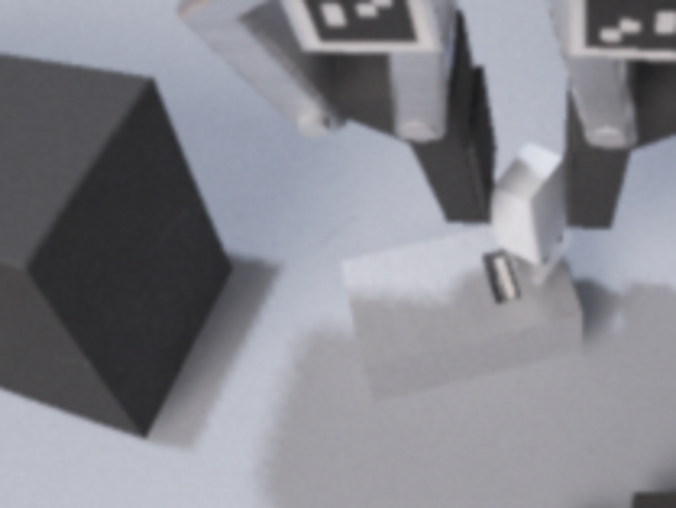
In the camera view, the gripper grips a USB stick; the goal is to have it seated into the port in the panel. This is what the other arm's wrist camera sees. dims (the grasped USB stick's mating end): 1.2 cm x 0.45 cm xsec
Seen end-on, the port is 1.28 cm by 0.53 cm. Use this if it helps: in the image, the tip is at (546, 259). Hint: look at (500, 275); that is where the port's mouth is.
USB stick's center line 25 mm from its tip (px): (530, 187)
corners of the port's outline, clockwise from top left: (480, 254), (505, 248), (522, 298), (496, 304)
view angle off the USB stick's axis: 31°
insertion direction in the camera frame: [0.01, 0.62, 0.79]
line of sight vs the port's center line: 36°
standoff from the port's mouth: 2.6 mm
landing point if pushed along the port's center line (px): (546, 267)

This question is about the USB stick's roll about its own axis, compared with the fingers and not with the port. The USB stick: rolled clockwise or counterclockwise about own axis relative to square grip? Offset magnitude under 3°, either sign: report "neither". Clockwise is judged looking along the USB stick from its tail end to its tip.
clockwise

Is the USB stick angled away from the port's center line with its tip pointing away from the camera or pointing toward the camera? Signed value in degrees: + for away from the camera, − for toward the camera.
6

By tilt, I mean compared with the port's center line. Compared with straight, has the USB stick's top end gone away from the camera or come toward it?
Toward

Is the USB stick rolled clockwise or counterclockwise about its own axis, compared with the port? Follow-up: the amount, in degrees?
clockwise, 50°

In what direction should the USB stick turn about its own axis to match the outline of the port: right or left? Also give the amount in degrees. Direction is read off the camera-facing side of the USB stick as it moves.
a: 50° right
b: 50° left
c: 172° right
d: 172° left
a

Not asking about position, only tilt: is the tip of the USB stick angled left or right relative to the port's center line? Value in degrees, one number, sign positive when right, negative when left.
5

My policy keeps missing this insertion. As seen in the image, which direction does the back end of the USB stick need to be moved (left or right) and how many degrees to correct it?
Right, 5 degrees
